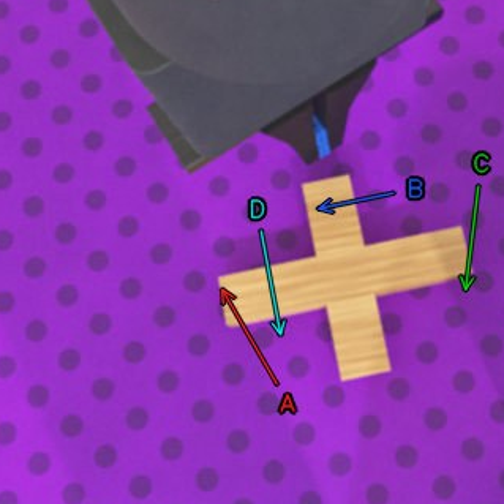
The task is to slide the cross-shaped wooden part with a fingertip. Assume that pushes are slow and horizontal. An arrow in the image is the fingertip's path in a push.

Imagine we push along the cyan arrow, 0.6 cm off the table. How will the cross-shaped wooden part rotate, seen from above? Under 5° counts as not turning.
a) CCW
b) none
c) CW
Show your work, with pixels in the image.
The push goes from [261, 230] to [280, 334].
In the image, it goes mostly down.
The center of mass is at [345, 277].
The push's line passes left of the center of mass.
Pushing down, left of the center of mass, turns it counterclockwise.
Answer: a
